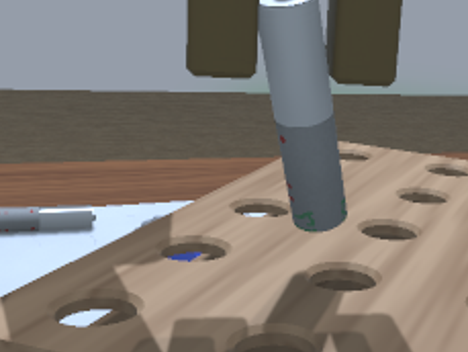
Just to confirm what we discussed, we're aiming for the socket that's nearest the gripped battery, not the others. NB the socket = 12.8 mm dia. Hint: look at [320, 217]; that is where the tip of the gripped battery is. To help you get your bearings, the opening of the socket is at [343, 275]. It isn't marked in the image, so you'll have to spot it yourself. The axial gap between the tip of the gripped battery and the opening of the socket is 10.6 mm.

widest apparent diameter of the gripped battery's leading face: 53 px
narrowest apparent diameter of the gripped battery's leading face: 29 px
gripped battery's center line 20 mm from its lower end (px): [306, 126]
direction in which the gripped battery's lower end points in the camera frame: [0.06, 0.83, 0.56]
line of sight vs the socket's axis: 68 degrees
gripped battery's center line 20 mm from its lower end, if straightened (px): [326, 115]
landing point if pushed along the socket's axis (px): [317, 269]

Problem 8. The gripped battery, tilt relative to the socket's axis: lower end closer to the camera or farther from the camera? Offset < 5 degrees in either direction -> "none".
farther

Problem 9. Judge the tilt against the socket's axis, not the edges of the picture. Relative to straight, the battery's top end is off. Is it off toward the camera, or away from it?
toward

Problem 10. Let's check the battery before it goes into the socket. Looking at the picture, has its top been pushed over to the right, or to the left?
Left

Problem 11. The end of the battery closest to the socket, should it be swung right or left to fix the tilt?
It should be swung left.

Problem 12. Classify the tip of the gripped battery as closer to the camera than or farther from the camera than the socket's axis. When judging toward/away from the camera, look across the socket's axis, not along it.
farther

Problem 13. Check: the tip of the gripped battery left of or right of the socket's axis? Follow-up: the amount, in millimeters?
5.1 mm left

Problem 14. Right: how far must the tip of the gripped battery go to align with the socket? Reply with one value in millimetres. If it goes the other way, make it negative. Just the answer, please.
5.1
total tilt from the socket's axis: 19 degrees
